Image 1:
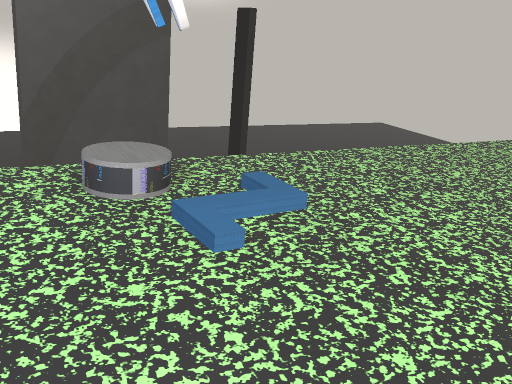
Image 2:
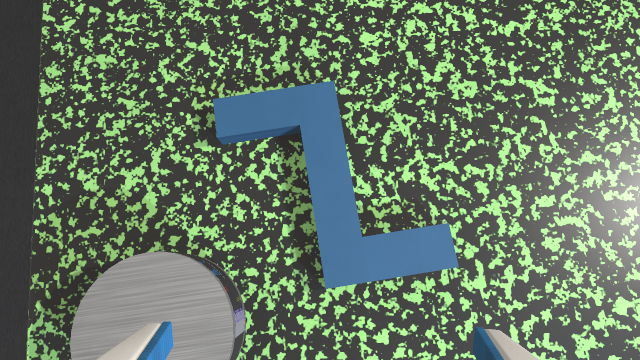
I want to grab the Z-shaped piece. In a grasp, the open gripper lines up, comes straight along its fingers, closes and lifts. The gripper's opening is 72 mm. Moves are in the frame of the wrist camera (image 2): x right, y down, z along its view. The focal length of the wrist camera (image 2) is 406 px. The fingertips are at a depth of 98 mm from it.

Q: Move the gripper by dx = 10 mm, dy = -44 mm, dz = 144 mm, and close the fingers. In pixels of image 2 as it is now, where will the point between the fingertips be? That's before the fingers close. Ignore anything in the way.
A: [338, 169]

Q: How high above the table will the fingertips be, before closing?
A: 23 mm

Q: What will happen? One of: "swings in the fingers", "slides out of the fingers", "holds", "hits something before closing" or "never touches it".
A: never touches it

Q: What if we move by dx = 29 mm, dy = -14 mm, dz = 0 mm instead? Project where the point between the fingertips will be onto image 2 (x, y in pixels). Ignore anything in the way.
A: [443, 278]
